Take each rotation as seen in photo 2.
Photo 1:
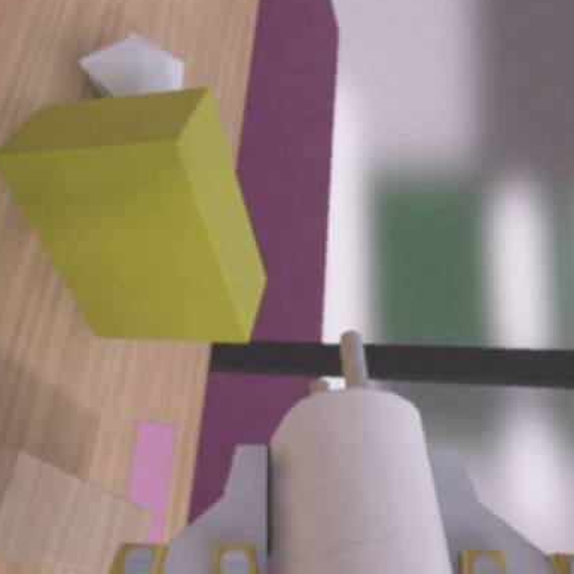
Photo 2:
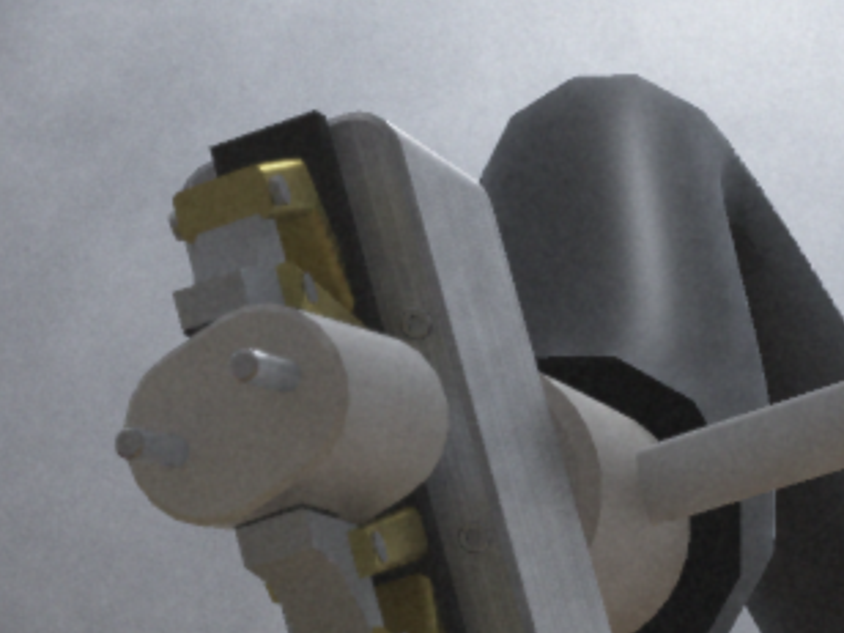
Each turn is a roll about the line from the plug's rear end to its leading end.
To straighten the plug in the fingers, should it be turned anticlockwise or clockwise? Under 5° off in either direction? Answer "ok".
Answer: Clockwise
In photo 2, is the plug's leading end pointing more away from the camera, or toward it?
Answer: Toward
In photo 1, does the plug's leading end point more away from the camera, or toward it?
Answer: Away
